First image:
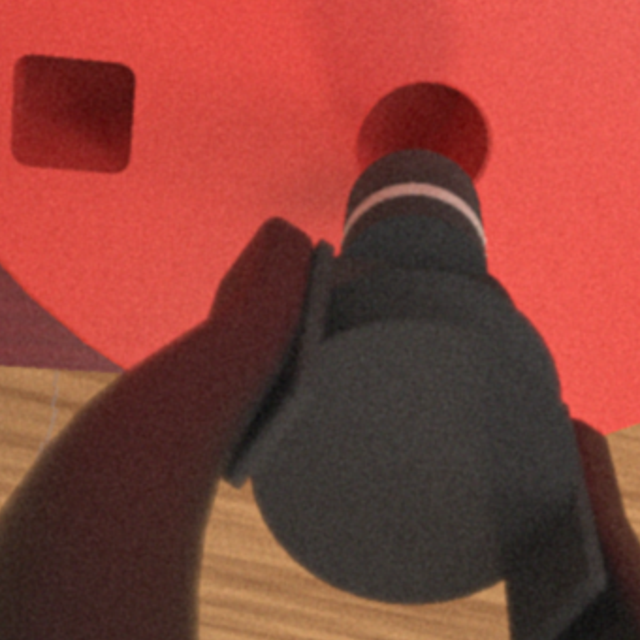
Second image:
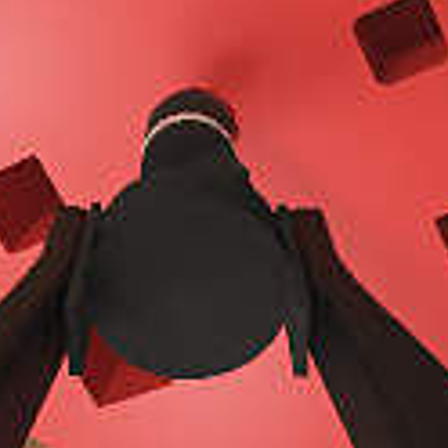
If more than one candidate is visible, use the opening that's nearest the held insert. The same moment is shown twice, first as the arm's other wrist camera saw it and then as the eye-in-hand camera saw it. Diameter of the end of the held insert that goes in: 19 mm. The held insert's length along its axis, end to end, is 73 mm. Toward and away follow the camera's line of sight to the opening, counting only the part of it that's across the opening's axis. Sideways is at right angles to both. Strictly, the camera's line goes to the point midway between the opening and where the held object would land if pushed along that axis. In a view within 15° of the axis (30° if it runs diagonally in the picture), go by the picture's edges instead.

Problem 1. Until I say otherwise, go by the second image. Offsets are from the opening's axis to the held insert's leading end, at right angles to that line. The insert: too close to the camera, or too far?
Too close
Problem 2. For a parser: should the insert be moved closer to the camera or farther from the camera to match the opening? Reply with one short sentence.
It should be moved farther from the camera.
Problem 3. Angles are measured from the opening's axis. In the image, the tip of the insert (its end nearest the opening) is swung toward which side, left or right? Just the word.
left
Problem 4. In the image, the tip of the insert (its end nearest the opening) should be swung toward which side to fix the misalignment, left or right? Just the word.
right
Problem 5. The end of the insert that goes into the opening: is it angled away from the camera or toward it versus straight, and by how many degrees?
Away from the camera, 5°
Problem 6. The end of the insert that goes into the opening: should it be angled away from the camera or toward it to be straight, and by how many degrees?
Toward the camera, 5°
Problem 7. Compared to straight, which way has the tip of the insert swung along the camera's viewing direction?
Away from the camera
